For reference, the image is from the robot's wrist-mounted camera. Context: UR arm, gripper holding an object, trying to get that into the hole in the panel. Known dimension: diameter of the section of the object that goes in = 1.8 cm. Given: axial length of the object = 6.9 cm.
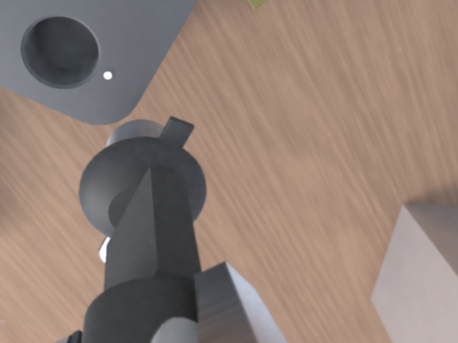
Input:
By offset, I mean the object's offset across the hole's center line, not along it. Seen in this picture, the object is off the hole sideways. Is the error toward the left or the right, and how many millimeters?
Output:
Toward the right, 25.1 mm
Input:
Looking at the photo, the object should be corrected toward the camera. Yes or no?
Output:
Yes
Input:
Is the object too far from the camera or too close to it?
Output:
Too far from the camera, by 18.5 mm.
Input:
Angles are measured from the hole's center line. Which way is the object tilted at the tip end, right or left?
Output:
Left
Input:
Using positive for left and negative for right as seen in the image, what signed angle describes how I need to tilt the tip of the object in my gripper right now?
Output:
-3.3°
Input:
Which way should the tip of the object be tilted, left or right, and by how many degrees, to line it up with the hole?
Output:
Right, 3.3 degrees
